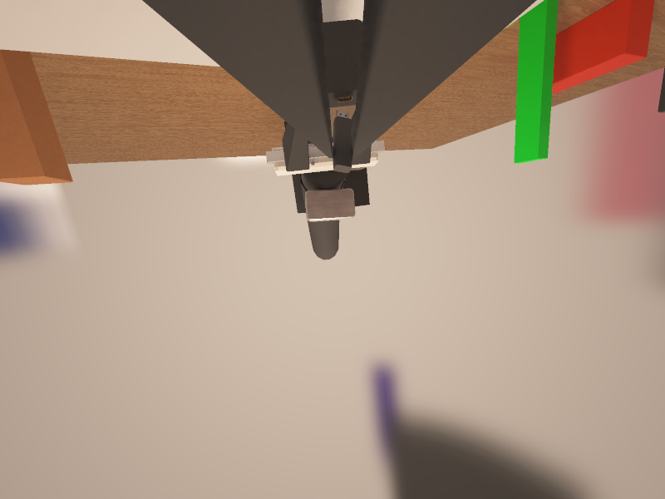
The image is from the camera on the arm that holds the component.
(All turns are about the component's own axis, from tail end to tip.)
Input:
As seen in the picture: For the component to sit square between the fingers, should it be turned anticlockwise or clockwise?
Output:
anticlockwise

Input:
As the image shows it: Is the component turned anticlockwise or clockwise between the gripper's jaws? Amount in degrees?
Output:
clockwise, 17.6 degrees

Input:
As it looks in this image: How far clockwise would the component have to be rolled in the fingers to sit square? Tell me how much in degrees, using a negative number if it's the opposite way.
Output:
-17.6

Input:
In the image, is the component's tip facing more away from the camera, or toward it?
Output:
away

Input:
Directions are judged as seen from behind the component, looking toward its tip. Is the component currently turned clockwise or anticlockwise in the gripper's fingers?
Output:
clockwise
